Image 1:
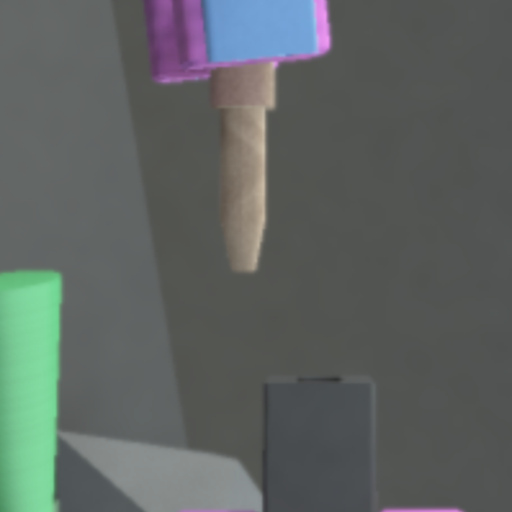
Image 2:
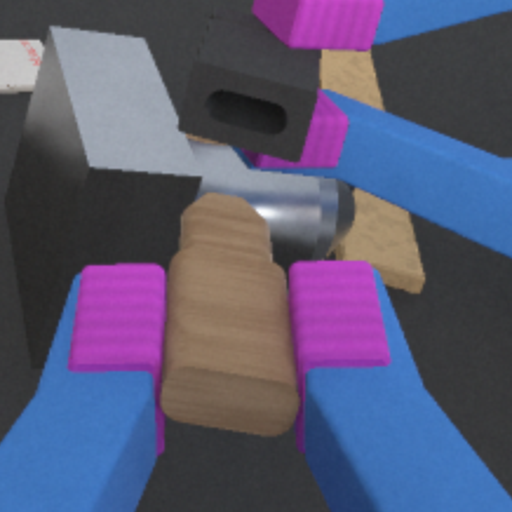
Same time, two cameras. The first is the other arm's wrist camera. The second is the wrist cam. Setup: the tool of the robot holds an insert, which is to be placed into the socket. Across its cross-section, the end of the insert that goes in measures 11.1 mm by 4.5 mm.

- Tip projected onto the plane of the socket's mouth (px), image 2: [233, 163]
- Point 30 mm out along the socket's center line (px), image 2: [221, 223]
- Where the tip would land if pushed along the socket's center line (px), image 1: [242, 379]
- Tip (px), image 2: [224, 202]
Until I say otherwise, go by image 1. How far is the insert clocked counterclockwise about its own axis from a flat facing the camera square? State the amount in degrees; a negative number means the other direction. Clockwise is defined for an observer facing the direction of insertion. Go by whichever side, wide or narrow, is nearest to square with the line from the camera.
-1.6
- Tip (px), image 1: [243, 268]
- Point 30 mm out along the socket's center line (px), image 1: [318, 92]
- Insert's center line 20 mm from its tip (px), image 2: [227, 296]
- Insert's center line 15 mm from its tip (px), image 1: [243, 124]
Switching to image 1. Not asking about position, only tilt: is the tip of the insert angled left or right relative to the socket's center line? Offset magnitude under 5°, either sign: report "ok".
ok
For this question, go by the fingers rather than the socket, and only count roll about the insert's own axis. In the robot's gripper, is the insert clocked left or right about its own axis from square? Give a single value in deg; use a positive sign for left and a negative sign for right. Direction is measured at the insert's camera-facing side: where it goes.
12.4
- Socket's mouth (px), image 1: [318, 379]
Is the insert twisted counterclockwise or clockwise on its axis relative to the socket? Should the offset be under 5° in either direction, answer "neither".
neither
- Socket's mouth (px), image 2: [246, 112]
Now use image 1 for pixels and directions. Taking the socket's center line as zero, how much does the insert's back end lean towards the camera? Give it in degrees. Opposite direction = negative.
7.6
